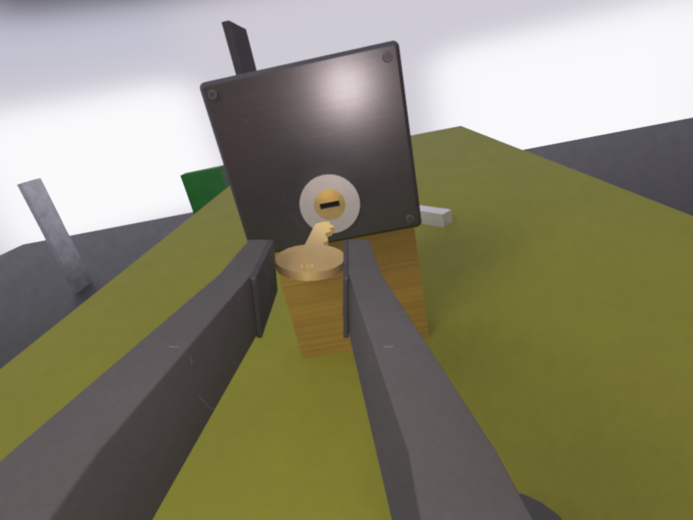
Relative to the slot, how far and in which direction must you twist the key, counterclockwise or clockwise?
Twist it 11° counterclockwise.
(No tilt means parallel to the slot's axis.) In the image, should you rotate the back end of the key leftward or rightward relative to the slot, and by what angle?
Rightward, 5°
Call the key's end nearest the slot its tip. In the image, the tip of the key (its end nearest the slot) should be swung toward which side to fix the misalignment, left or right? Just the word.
left
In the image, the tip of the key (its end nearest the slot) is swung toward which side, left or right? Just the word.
right
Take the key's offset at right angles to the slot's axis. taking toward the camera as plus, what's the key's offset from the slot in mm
-3.4 mm
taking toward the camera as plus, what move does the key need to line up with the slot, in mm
+3.4 mm
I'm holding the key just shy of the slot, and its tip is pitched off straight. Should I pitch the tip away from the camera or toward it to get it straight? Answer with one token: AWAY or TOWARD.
AWAY
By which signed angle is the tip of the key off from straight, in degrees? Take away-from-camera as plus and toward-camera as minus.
-2°
